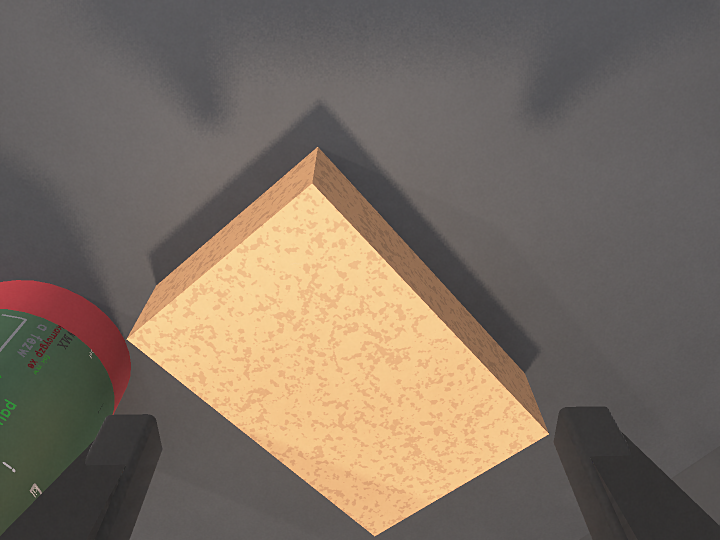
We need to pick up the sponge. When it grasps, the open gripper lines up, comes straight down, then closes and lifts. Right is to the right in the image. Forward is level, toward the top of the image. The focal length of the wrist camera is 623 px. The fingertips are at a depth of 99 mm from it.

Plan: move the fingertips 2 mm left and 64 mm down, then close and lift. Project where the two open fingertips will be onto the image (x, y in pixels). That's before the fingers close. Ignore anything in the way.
[221, 253] and [474, 250]

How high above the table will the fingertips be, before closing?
12 mm

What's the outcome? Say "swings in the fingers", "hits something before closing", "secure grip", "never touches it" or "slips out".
hits something before closing
